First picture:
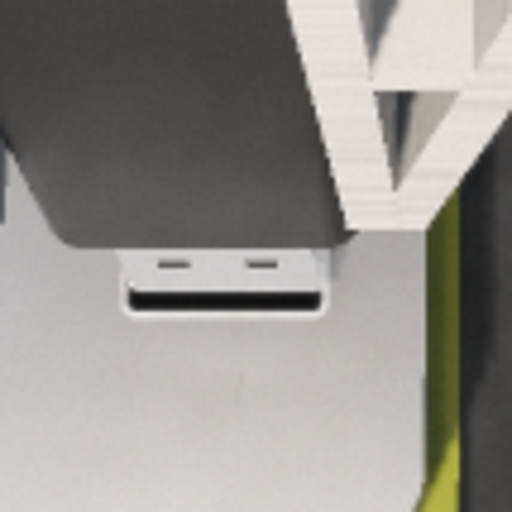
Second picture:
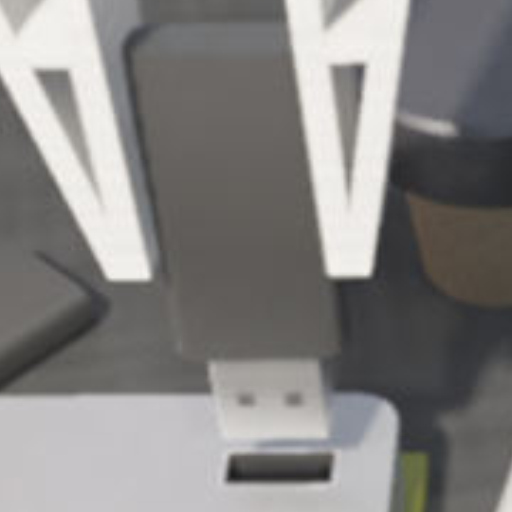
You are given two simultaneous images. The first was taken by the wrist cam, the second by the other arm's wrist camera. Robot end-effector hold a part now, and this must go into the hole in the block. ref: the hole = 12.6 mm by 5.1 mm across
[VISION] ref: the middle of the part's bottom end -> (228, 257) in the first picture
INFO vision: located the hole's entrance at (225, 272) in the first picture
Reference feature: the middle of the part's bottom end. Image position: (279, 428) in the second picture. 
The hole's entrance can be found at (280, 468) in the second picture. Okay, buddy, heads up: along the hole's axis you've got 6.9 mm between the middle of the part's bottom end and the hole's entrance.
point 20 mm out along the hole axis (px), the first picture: (194, 221)
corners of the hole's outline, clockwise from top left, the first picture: (129, 234), (322, 234), (321, 311), (127, 311)
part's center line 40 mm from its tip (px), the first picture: (143, 9)
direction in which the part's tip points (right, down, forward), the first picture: [0.00, 0.33, 0.94]
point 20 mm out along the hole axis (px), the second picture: (256, 345)
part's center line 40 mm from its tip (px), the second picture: (229, 117)
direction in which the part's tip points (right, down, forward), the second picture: [0.00, 0.82, 0.57]
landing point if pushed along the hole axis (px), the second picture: (287, 468)
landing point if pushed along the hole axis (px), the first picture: (238, 274)

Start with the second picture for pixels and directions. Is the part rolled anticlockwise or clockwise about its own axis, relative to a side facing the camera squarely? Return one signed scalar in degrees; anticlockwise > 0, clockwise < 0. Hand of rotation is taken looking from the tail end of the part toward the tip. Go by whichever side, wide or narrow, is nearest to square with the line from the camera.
-14

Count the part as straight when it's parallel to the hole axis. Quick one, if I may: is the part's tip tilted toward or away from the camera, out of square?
Toward

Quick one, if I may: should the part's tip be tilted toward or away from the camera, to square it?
Away

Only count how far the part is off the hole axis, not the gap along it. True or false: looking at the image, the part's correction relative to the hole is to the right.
False
